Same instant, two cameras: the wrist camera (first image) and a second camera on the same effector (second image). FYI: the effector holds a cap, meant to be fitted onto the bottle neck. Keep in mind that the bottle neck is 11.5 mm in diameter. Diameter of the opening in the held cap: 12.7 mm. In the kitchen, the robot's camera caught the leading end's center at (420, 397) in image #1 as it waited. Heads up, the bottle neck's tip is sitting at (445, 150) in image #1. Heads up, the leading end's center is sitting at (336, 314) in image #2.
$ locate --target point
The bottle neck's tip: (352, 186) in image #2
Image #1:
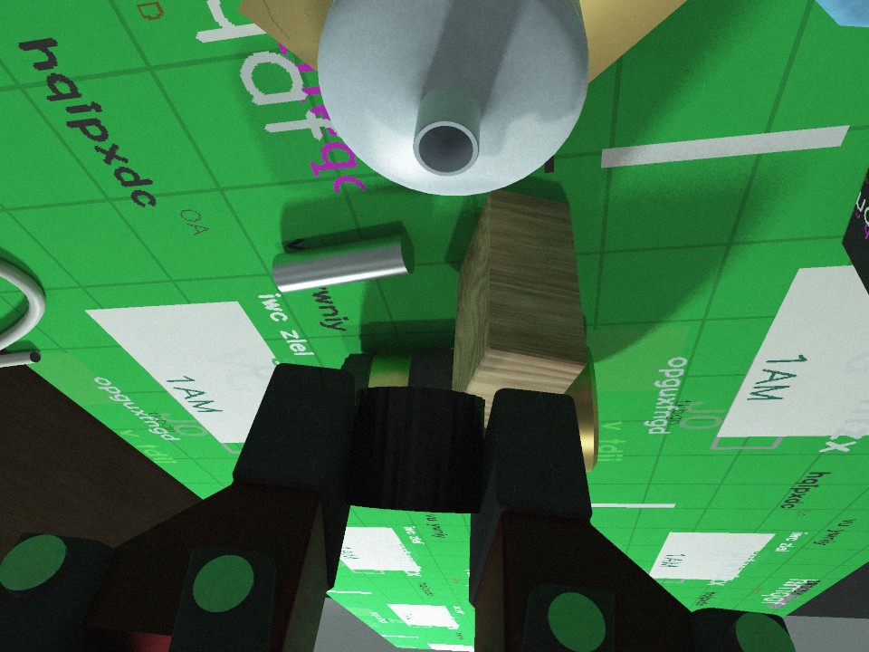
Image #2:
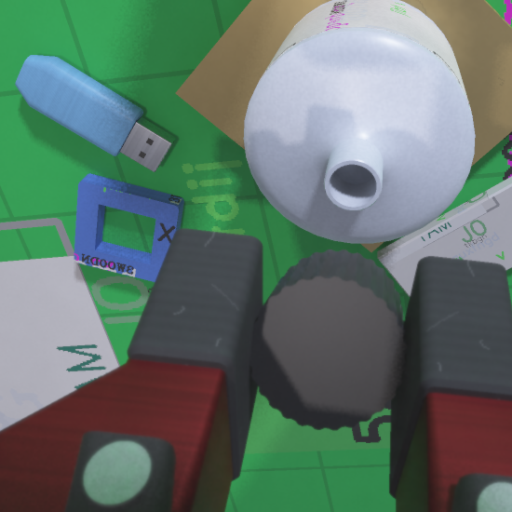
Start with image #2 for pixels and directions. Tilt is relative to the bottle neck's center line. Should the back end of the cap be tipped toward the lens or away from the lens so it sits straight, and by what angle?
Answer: Away from the lens, 22°
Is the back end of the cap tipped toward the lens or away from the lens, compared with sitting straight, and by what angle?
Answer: Toward the lens, 22°
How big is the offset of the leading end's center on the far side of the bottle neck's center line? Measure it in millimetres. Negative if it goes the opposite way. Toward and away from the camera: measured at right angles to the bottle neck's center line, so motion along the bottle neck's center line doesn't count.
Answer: -5.5
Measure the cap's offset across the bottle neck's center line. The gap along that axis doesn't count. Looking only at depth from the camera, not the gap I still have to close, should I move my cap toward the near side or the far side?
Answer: Toward the far side.
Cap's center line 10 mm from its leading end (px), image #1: (415, 476)
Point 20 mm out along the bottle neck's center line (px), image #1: (438, 230)
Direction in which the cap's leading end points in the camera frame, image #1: [0.06, -0.96, 0.27]
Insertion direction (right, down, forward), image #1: [0.07, -0.79, 0.60]
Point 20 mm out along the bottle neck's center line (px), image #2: (345, 241)
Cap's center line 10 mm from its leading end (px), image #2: (329, 341)
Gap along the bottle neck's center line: 45.6 mm
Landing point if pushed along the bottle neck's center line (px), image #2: (356, 160)
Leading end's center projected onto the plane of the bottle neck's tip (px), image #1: (441, 176)
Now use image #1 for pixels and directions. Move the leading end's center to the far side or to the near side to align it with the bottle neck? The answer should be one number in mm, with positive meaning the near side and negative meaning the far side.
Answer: 5.5
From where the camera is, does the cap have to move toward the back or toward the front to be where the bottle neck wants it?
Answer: front
